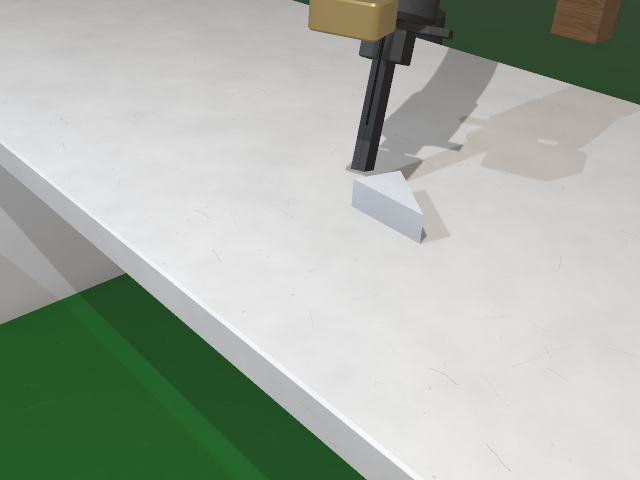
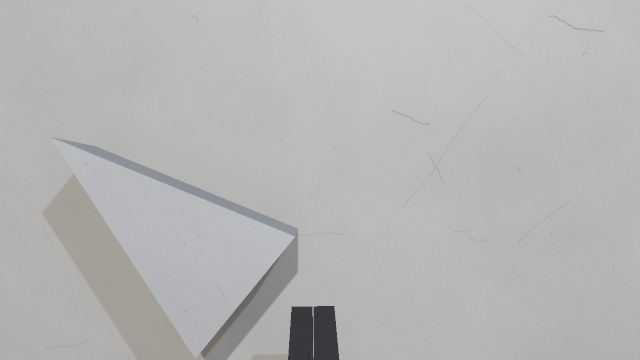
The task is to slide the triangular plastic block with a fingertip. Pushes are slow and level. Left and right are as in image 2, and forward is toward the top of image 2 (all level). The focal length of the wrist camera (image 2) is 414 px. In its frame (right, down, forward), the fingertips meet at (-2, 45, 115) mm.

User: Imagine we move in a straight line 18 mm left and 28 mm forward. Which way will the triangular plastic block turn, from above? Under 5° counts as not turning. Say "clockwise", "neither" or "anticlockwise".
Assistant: anticlockwise
